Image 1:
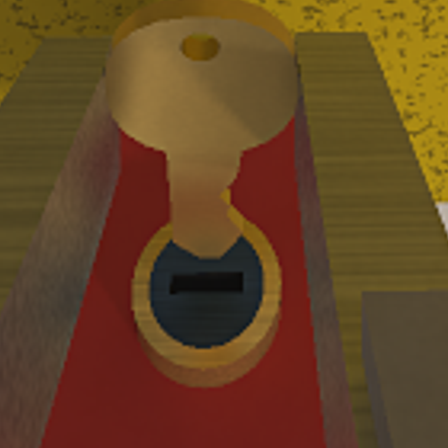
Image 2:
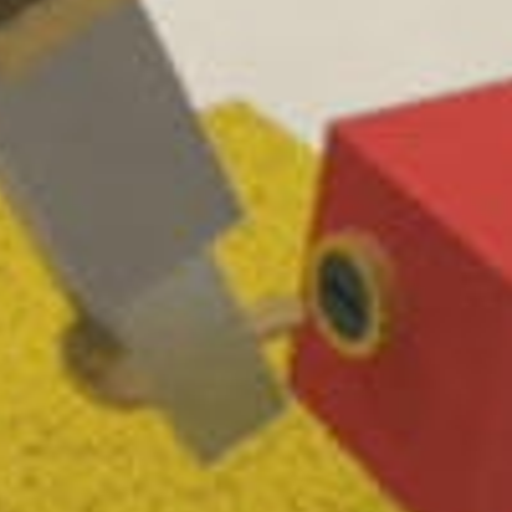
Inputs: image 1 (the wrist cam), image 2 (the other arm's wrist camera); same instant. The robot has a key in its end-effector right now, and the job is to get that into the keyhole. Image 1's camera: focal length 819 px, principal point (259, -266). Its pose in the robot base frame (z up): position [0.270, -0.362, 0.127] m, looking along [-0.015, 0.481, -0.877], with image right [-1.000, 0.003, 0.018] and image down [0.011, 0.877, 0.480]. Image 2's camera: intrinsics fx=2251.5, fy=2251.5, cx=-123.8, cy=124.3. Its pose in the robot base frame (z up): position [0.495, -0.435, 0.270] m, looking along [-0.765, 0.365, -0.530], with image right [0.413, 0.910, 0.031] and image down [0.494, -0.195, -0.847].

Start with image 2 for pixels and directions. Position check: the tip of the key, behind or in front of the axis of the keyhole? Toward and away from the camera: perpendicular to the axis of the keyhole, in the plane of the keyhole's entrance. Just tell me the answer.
Behind
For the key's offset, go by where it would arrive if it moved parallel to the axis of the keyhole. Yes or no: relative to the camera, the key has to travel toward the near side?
Yes
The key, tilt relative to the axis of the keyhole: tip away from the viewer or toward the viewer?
Toward
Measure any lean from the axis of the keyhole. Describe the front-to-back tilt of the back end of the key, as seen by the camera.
Leaning away from the camera
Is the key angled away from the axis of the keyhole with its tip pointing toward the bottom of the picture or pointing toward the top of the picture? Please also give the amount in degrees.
1.7° up
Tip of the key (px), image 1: (210, 249)
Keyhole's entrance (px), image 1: (206, 282)
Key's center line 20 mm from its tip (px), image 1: (205, 139)
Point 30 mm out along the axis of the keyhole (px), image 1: (197, 130)
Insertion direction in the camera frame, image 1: [0.00, 0.88, 0.48]
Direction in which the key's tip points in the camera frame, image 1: [0.00, 0.90, 0.44]
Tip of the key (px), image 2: (301, 305)
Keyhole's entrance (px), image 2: (343, 296)
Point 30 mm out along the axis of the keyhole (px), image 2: (172, 342)
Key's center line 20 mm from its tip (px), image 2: (187, 340)
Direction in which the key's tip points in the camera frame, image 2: [0.91, -0.23, 0.34]
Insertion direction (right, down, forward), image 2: [0.91, -0.20, 0.37]
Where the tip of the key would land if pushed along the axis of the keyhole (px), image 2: (340, 295)
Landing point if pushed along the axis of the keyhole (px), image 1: (212, 281)
